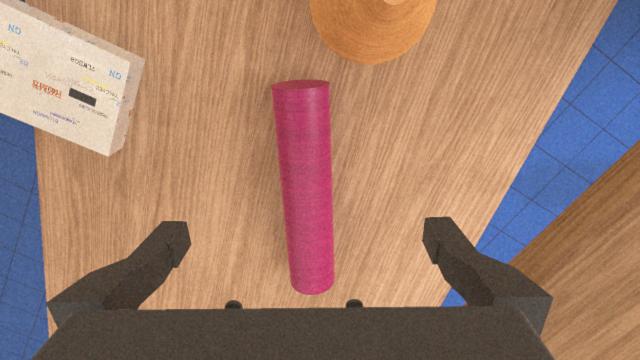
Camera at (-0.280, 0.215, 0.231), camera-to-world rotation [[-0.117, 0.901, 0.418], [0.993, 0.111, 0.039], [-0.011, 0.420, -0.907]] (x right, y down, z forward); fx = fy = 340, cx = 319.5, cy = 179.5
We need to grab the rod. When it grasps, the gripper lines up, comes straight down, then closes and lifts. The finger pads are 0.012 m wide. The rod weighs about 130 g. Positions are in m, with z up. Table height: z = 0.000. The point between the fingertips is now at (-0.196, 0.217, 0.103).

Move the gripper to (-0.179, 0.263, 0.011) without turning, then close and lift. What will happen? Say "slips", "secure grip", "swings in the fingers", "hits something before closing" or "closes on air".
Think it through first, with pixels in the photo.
Open fingertips: (301, 187) and (447, 184)
Their height above the table: 0.011 m
Way in: a finger hits the rod at (298, 195).
Answer: hits something before closing

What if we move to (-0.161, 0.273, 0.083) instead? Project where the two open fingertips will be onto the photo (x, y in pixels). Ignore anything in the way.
(308, 275) and (500, 272)

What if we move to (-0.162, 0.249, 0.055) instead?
(272, 239) and (441, 236)

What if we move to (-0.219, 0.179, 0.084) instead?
(119, 159) and (342, 154)

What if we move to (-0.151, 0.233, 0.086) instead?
(233, 286) and (423, 284)
